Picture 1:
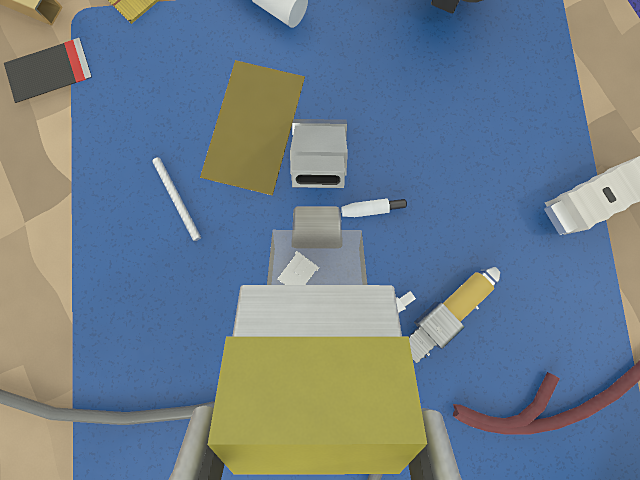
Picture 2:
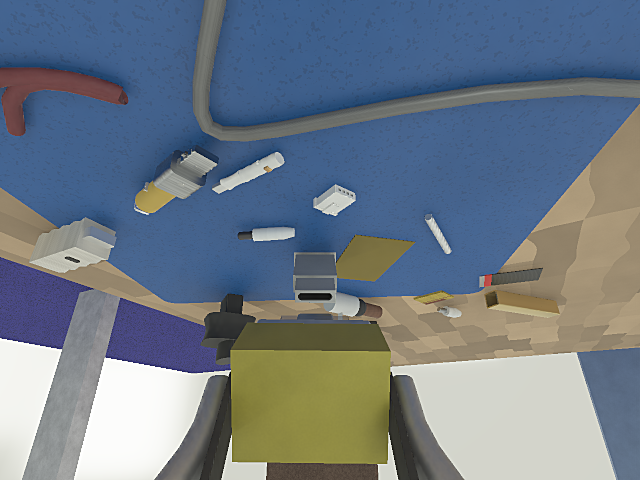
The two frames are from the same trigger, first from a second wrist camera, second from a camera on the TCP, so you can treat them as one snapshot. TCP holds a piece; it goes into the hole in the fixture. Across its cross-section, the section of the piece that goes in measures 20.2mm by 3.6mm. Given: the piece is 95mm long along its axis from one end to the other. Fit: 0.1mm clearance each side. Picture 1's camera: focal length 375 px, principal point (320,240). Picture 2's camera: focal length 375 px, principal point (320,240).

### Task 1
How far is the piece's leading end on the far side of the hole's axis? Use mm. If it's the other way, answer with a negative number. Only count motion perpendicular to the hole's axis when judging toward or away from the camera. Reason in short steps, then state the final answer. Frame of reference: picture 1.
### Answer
Picture 1: tip at (317,209), hole at (318,179)
Picture 2: tip at (315,316), hole at (315,296)
Let g be the gap along the axis, d the offset away from picture 1's camera, and s the offset to the right in picture 1
s ≈ 0.0 mm
In picture 1 it looks 12.5 mm out along the axis: 0.45 g + 0.89 d = 12.5
In picture 2 it looks 11.1 mm out along the axis: 0.46 g - 0.89 d - 0.03 s = 11.1
Solving: g = 25.9 mm, d = 0.9 mm
=> 0.9

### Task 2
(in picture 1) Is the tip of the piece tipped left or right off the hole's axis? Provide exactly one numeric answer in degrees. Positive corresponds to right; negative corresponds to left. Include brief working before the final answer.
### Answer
Tip at (317,209)
50 mm back along its center line: (317,312)
If it were straight, that would be at (314,290)
The difference has a component of 3.7 px right
At about 3.02 px/mm, that's 3.7 / 3.02 = 1.2 mm
Its tail end leans asin(1.2 / 50) = 1° that way, so its tip points left
=> -1

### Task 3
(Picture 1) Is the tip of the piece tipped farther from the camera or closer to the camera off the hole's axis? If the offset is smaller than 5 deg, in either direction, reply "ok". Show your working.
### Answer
If it were straight, the piece would be seen about 31° from end-on
It's seen about 44° from end-on
Its tail end leans 44 - 31 = 13° farther from the camera, so its tip points closer to the camera
=> closer
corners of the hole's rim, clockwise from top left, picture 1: (297,175), (339,176), (338,183), (297,183)
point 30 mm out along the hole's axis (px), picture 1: (317,212)
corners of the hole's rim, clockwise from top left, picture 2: (299,293), (330,293), (330,299), (299,299)
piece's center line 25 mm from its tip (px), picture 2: (314,331)
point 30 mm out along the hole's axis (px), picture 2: (315,321)
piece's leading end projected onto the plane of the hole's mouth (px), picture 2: (315,295)
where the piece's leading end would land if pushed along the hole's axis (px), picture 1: (318,181)

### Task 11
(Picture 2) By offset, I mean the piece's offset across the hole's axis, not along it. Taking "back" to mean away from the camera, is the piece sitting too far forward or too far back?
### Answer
too far forward

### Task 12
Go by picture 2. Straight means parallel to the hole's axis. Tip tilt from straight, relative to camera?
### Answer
13° away from the camera.
